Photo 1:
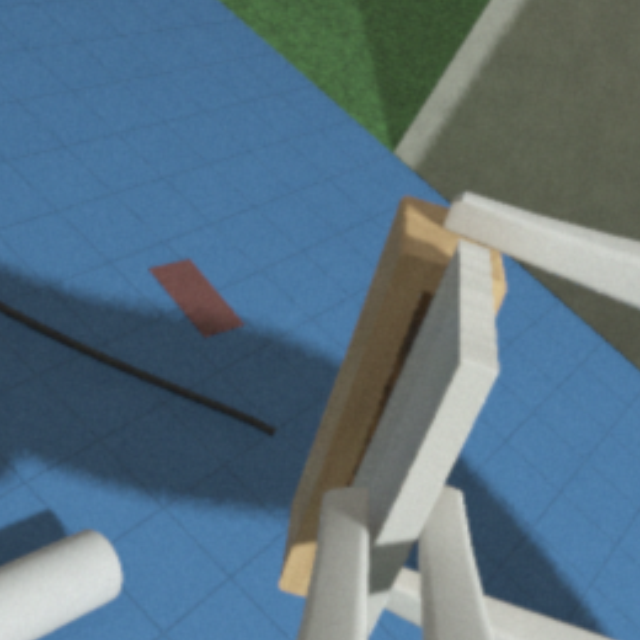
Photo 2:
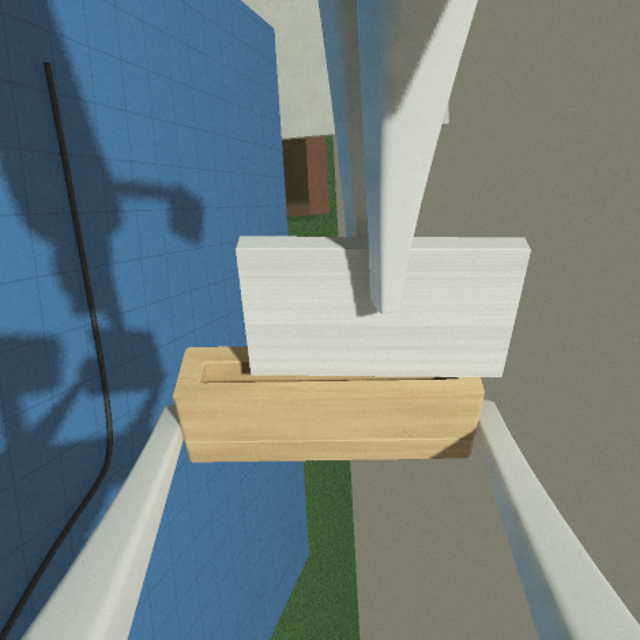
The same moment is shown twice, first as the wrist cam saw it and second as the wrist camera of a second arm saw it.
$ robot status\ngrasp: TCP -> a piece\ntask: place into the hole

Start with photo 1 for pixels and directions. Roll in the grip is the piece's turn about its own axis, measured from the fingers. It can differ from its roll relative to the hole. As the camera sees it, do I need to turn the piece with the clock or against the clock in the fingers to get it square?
against

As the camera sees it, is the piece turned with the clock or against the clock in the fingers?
with

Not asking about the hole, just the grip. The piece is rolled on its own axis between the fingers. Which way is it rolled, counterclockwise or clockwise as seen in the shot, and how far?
Clockwise, 21°

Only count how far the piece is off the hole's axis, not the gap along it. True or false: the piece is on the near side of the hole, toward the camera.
True

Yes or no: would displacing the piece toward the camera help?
No

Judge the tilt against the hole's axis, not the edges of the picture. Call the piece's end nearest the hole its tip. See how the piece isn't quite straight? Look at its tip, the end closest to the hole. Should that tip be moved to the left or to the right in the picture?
Left

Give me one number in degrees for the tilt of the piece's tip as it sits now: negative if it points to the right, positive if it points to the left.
-2°

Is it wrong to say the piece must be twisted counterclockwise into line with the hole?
No

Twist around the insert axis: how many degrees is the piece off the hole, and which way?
2°, clockwise

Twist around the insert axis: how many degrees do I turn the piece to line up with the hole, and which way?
2°, counterclockwise

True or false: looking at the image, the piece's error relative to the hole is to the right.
True
